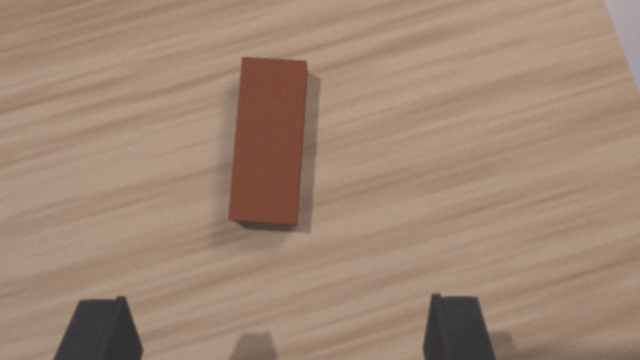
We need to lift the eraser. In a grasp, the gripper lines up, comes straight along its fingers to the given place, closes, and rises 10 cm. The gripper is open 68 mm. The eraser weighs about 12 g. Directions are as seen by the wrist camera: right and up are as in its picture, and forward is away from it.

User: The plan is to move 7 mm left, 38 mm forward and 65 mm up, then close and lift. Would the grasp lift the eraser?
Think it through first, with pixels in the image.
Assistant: Open fingertips: [155, 75] and [378, 73]
Their height above the table: 31 mm
Way in: clear.
Between the pads: nothing. They close 17 mm to the side of it.
Answer: No
